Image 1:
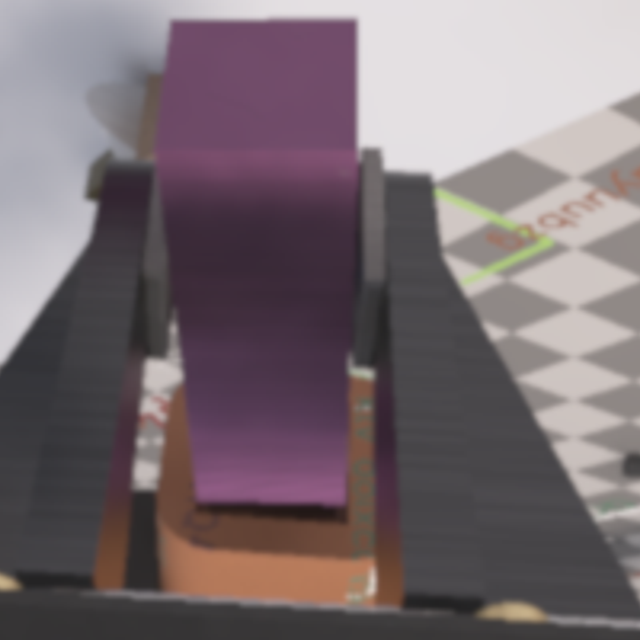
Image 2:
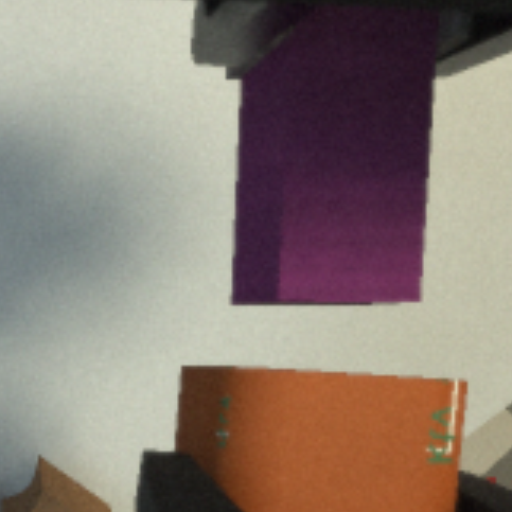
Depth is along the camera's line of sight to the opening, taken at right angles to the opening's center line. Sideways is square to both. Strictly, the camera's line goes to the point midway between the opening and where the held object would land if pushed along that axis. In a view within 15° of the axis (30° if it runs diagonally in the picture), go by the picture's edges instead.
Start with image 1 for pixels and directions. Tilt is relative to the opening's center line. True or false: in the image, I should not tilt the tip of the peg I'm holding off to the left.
False
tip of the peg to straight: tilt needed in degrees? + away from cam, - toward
-2°
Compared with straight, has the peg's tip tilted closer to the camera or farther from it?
Farther from the camera.
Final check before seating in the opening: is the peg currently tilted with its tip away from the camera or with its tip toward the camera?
It is tilted with its tip 2° away from the camera.
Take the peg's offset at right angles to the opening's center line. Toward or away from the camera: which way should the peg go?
Away from the camera
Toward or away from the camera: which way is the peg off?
Toward the camera
